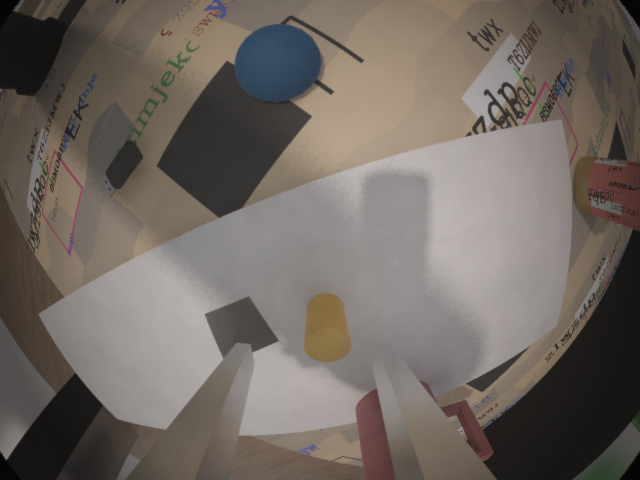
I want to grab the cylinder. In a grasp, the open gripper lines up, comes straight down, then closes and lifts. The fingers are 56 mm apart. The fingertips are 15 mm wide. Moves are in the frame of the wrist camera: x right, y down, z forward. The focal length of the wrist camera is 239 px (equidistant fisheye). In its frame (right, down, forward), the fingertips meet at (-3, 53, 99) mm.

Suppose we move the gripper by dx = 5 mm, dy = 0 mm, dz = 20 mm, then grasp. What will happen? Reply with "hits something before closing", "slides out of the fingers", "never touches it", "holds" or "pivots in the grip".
holds

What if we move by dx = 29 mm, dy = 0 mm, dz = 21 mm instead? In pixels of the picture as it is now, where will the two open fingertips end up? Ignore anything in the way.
(315, 338) and (415, 332)

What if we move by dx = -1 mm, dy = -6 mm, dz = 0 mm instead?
(249, 342) and (372, 341)
